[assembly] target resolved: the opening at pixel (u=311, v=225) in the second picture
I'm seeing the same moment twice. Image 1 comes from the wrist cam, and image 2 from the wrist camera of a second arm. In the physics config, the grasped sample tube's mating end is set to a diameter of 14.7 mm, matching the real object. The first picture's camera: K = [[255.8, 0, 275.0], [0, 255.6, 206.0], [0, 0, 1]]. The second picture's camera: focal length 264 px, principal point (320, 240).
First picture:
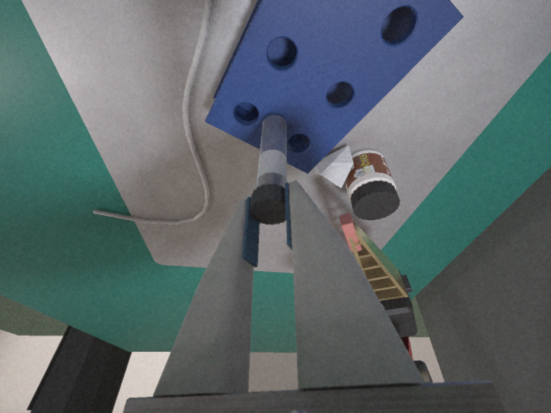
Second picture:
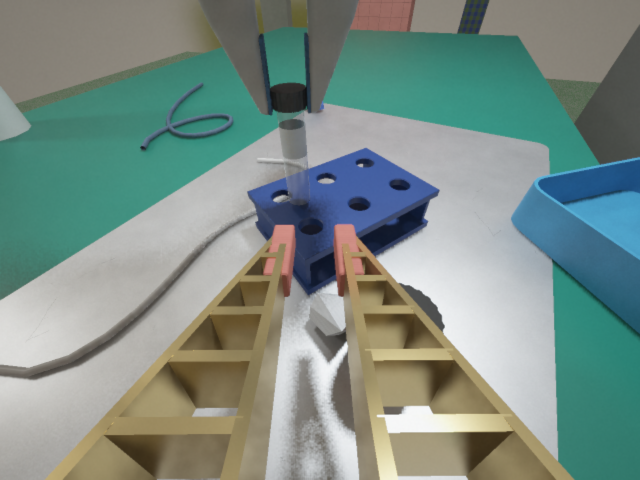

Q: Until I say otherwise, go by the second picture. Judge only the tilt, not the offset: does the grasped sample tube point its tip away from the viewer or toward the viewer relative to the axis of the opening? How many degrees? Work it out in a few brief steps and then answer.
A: Tip at (299, 199)
50 mm back along its center line: (292, 127)
If it were straight, that would be at (293, 127)
The difference has a component of 0.4 px away from the viewer
At about 0.75 px/mm, that's 0.4 / 0.75 = 0.5 mm
Its tail end leans asin(0.5 / 50) = 1° that way, so its tip points toward the viewer
=> 1° toward
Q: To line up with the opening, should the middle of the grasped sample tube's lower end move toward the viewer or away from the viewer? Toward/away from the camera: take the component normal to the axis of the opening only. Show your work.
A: The second picture: tip at (299, 199), opening at (311, 225)
The first picture: tip at (274, 124), opening at (298, 144)
Let g be the gap along the axis, d the offset away from the second picture's camera, and s the offset to the right in the second picture
s ≈ -6.2 mm
In the second picture it looks 18.2 mm out along the axis: 0.74 g + 0.68 d + 0.02 s = 18.2
In the first picture it looks -13.1 mm out along the axis: 0.6 g - 0.75 d - 0.28 s = -13.1
Solving: g = 3.8 mm, d = 22.8 mm
=> Toward
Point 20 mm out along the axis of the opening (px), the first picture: (300, 163)
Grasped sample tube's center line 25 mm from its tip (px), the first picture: (273, 150)
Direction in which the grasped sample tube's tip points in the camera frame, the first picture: [0.02, -0.76, 0.65]
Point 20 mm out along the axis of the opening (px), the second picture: (309, 200)
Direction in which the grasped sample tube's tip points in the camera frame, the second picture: [0.03, 0.70, 0.71]
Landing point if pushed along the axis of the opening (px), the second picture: (300, 204)
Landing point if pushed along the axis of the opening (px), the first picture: (274, 121)
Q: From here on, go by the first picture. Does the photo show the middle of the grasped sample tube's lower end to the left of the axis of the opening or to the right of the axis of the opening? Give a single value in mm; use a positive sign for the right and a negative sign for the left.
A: -15.2
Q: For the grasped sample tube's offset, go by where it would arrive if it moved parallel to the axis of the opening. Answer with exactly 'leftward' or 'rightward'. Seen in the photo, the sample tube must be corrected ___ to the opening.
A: rightward
